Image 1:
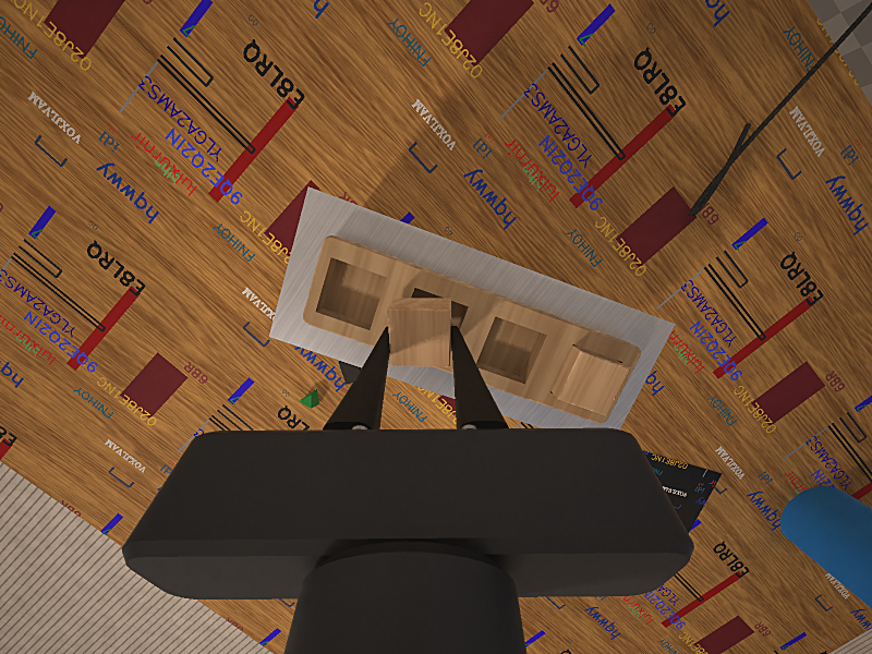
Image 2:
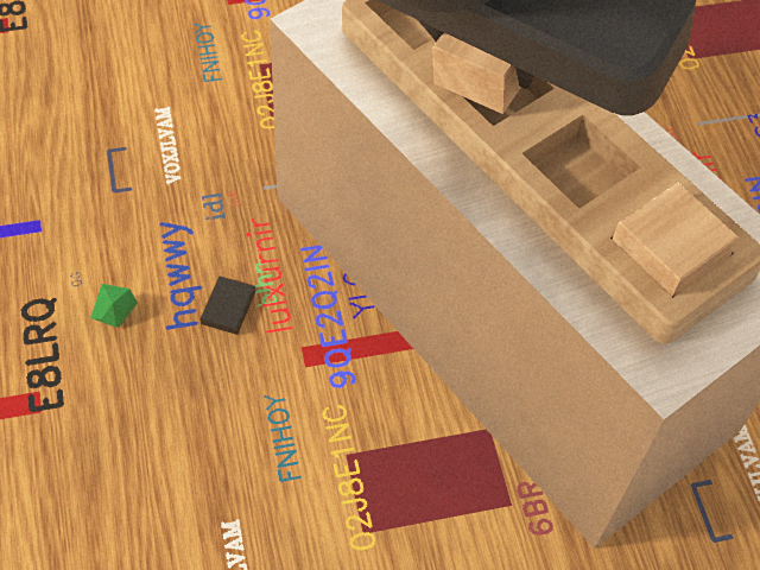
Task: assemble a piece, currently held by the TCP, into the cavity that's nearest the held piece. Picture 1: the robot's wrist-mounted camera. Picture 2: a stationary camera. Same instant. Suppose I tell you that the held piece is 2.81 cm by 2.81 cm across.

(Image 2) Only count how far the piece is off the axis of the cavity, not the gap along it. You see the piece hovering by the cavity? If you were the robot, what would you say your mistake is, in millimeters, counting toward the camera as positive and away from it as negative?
-2 mm
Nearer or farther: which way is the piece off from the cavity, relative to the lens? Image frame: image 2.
Farther
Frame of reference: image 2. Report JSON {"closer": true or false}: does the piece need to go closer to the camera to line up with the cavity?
{"closer": true}
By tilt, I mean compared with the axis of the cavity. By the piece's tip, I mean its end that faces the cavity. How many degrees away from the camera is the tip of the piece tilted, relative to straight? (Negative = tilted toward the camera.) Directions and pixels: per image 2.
4.6°
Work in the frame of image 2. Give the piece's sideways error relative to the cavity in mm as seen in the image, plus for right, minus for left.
-4 mm
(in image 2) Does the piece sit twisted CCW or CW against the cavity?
It sits twisted 20.2° CCW.
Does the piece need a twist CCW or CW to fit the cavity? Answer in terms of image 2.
It needs a 20.2° twist CW.
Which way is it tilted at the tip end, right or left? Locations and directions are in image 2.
right
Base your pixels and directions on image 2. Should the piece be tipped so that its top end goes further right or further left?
right
